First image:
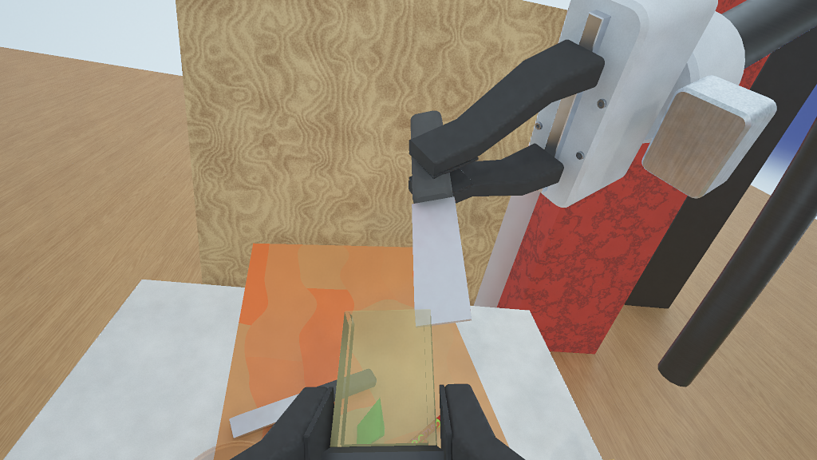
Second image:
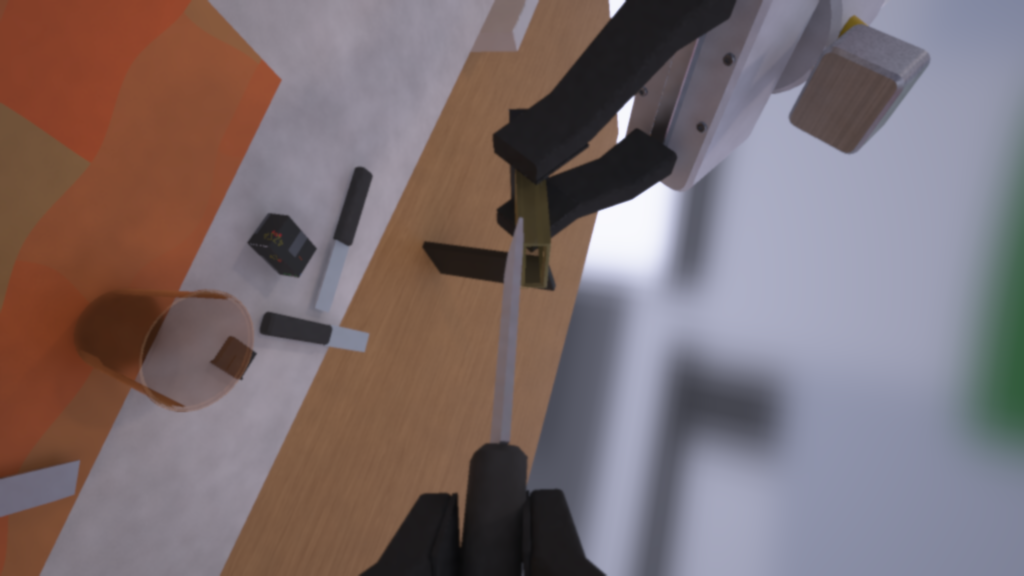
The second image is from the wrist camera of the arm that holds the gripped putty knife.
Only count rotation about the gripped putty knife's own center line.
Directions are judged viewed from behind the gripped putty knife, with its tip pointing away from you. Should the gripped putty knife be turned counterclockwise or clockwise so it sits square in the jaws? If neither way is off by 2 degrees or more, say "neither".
Counterclockwise
